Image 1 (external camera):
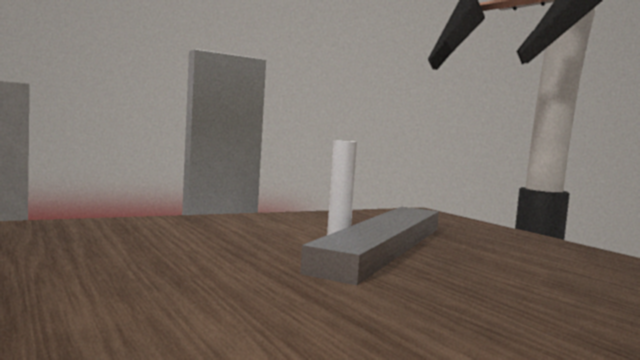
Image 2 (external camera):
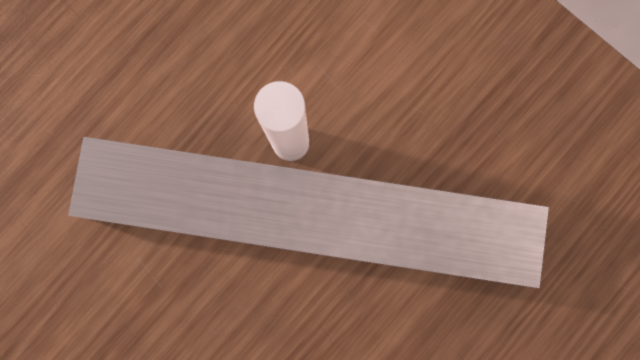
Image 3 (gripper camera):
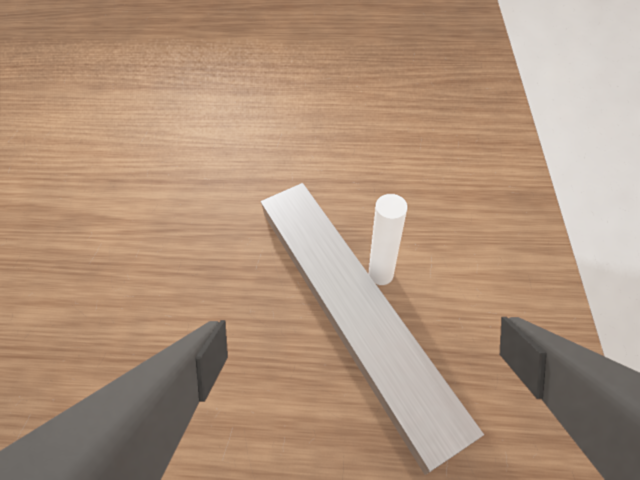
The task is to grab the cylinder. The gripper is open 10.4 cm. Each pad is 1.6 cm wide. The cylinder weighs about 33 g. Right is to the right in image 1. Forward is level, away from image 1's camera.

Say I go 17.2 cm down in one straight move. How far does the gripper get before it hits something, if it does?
About 16.0 cm
